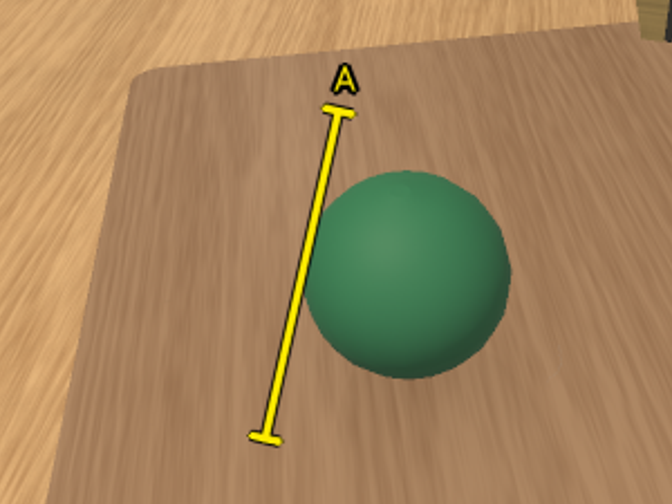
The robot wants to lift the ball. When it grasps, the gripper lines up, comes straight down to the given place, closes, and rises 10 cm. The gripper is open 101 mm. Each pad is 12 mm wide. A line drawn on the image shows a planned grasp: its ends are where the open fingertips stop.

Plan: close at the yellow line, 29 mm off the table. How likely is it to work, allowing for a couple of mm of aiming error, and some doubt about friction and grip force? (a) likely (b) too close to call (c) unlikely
c
